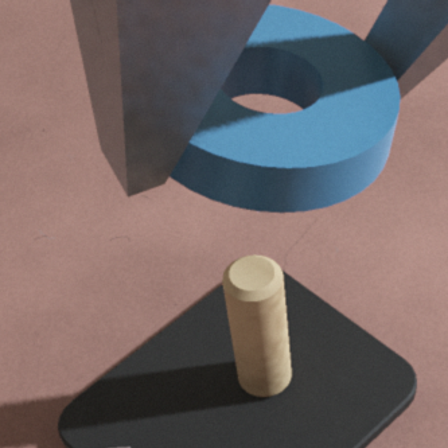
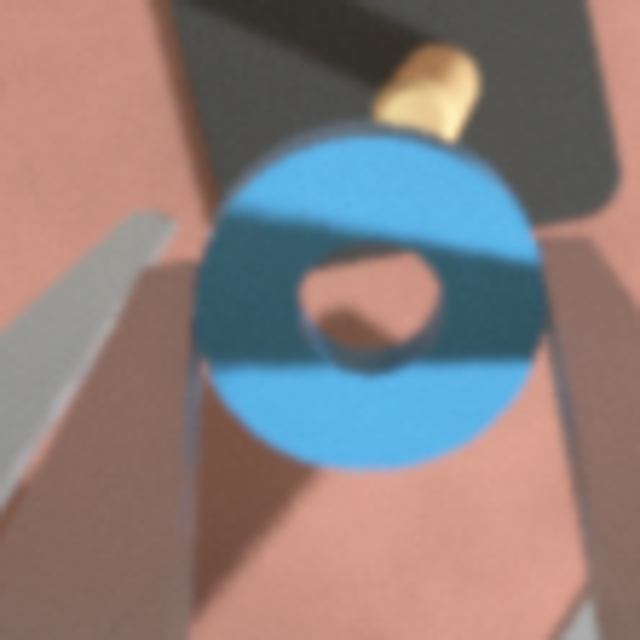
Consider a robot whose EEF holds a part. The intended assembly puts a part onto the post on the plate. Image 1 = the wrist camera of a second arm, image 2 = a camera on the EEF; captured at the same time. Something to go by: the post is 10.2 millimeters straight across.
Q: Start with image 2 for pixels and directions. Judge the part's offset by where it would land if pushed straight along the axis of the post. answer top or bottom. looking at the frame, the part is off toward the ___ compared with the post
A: bottom

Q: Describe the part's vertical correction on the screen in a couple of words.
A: Move it up

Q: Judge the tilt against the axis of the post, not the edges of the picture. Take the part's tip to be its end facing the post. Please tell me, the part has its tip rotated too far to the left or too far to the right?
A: Too far to the left.
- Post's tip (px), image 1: (252, 272)
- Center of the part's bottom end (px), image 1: (265, 126)
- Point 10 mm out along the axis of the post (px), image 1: (246, 231)
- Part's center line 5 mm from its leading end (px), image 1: (268, 94)
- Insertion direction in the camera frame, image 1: [-0.01, 0.55, 0.84]
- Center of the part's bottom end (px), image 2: (369, 284)
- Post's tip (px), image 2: (414, 121)
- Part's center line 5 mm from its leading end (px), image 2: (370, 301)
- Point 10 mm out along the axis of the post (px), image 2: (403, 137)
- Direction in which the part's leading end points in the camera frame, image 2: [-0.02, -0.27, 0.96]
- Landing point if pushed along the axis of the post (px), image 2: (414, 196)
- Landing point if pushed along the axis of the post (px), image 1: (281, 308)
